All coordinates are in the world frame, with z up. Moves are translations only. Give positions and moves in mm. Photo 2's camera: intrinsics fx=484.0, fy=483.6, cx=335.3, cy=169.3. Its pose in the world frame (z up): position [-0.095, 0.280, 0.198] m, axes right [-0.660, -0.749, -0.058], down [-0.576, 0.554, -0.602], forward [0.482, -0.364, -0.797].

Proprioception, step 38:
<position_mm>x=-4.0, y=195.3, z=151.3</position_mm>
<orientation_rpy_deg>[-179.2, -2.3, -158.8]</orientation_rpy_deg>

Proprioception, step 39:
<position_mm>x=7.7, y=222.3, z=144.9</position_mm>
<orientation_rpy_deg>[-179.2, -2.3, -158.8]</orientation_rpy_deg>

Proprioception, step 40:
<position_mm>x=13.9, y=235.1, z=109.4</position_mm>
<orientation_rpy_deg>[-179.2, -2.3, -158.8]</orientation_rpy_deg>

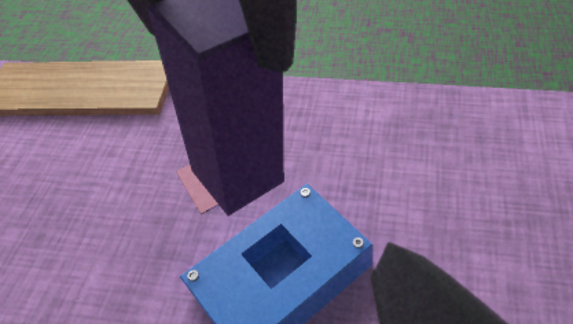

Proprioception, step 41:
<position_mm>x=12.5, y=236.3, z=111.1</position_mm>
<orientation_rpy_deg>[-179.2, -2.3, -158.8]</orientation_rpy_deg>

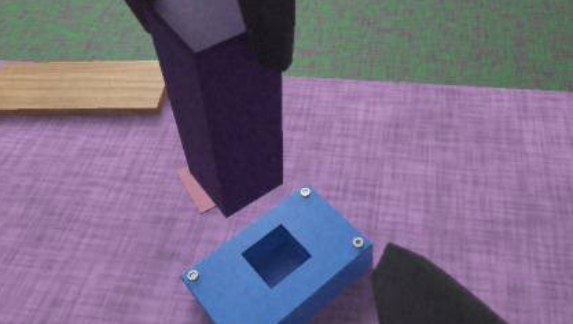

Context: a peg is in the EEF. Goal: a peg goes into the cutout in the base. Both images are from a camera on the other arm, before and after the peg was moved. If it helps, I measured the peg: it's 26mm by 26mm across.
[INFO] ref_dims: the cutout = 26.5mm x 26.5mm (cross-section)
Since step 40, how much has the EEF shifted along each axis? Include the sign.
x=-1.4, y=1.2, z=1.7

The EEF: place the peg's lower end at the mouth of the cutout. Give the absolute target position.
x=12.2, y=230.9, z=40.1
